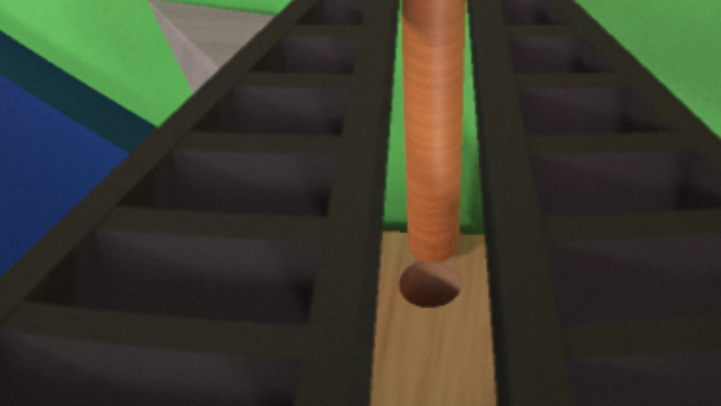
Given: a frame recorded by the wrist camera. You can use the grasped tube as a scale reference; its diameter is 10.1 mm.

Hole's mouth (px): (430, 282)
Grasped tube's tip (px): (433, 242)
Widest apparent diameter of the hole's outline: 64 px
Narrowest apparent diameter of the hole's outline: 49 px
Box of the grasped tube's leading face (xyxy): [408, 223, 458, 262]
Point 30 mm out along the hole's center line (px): (417, 177)

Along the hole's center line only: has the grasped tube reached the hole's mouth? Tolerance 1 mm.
No
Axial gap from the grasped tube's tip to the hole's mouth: 3.6 mm
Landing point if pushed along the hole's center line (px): (434, 254)
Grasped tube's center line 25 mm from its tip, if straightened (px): (422, 154)

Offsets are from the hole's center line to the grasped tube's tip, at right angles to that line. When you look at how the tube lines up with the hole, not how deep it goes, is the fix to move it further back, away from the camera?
No

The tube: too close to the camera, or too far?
Too far

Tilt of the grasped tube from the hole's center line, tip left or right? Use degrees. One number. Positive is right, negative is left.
-3.9

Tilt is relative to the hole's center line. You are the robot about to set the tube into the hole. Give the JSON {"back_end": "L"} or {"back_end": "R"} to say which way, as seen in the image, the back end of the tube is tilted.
{"back_end": "R"}

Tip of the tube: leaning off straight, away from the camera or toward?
Away

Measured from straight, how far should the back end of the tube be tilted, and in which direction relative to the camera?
4.5°, away from the camera
